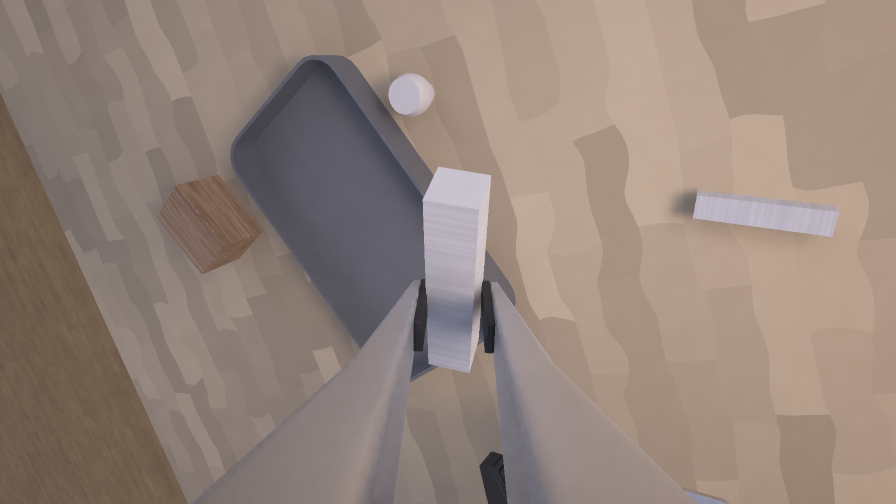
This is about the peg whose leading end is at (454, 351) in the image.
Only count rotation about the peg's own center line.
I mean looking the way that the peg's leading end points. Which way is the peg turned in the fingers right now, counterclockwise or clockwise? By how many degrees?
Clockwise, 13 degrees
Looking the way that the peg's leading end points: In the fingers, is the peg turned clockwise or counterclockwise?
Clockwise
